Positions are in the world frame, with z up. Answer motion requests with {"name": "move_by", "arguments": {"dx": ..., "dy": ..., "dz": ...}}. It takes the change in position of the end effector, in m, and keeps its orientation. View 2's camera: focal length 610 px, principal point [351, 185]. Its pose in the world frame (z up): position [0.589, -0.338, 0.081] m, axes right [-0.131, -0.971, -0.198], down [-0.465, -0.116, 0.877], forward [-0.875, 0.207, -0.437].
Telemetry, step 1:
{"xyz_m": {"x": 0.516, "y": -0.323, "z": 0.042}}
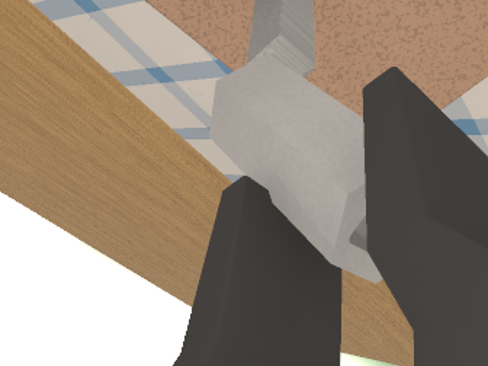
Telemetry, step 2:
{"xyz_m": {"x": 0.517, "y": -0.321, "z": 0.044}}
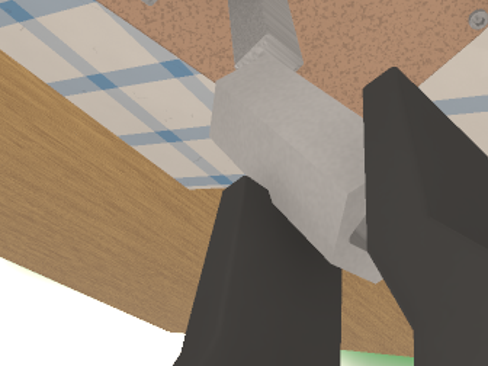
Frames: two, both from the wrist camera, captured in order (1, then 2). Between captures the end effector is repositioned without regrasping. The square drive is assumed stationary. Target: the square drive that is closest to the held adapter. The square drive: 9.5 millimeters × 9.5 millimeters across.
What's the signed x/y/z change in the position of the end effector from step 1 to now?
{"x": 0.001, "y": 0.002, "z": 0.002}
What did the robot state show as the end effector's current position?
{"x": 0.517, "y": -0.321, "z": 0.044}
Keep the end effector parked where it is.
{"name": "move_by", "arguments": {"dx": 0.000, "dy": 0.000, "dz": 0.000}}
